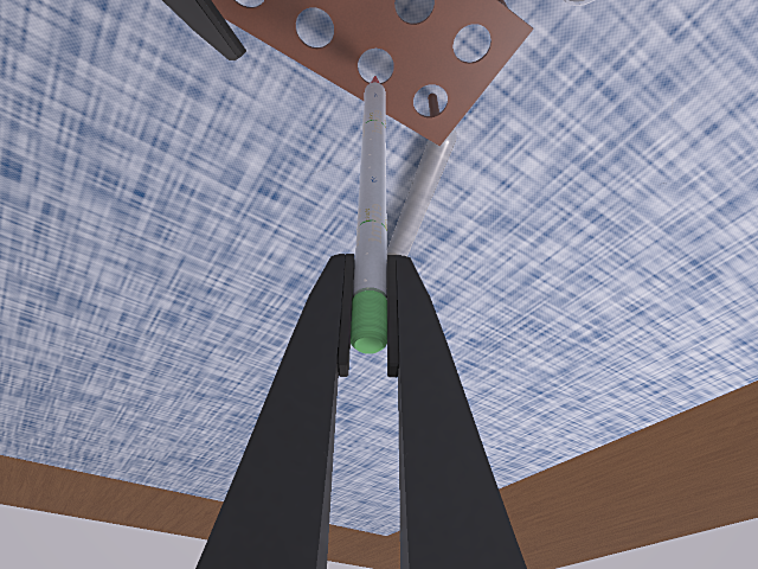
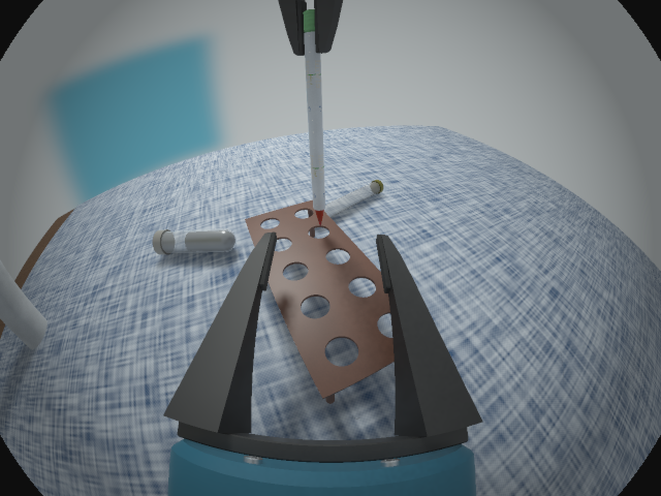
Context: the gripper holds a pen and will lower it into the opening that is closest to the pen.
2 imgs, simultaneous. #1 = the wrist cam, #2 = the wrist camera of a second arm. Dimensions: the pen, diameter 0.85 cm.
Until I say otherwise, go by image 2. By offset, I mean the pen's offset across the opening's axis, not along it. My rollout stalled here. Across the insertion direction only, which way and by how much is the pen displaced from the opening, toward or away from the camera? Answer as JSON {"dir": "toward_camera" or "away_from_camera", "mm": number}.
{"dir": "away_from_camera", "mm": 1.7}
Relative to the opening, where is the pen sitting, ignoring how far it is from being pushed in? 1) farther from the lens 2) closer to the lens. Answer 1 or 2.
1
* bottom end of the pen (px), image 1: [375, 76]
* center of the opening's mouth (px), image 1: [375, 67]
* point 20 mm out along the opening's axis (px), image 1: [375, 88]
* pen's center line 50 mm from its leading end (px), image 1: [373, 137]
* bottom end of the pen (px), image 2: [320, 225]
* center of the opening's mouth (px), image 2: [318, 231]
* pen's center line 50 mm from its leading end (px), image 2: [317, 159]
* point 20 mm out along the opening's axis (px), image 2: [317, 208]
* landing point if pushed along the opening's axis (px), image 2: [320, 230]
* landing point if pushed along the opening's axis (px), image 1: [375, 72]
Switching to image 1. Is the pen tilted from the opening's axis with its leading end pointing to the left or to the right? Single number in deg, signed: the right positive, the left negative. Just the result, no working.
0
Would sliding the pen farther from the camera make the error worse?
Yes
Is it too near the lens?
No
